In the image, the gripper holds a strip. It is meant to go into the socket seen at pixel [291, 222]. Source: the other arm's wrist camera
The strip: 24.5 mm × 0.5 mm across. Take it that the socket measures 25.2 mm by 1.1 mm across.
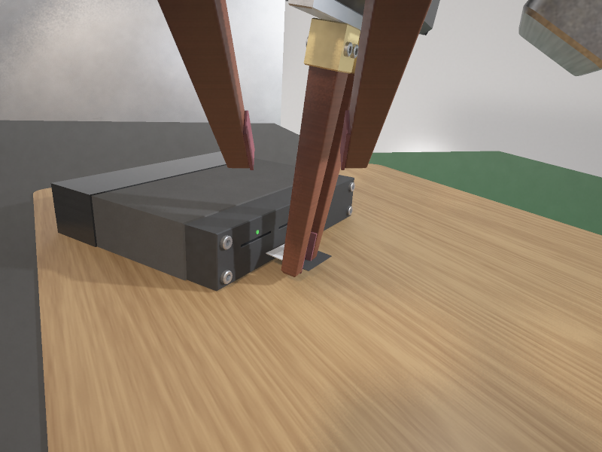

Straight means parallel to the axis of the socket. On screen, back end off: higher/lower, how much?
Lower, 5°

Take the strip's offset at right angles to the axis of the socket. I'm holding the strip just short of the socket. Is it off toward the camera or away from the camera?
It's off toward the camera.

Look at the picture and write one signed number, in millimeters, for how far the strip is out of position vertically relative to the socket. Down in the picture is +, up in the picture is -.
+14.7 mm

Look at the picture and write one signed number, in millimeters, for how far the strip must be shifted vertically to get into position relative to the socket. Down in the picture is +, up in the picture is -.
-14.7 mm

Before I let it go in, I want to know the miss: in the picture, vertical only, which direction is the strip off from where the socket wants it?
Down
